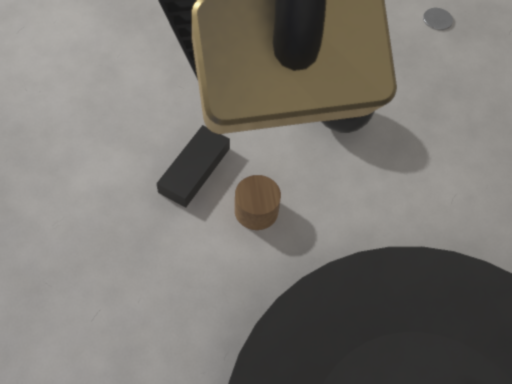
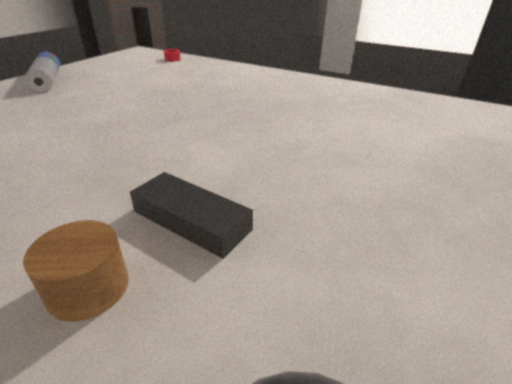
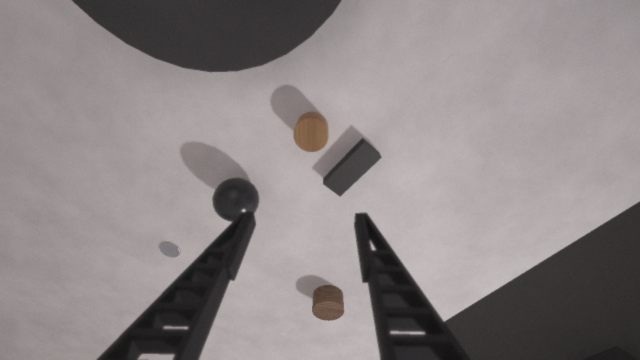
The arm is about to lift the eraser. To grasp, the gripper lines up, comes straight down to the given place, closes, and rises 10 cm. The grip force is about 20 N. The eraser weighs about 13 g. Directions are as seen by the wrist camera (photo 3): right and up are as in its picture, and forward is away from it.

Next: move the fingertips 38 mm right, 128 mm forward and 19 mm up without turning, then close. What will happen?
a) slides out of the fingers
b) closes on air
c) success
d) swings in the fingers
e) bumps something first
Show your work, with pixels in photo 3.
Open fingertips: (327, 179) and (374, 179)
Their height above the table: 5 mm
Way in: a finger hits the eraser at (325, 185).
Answer: e
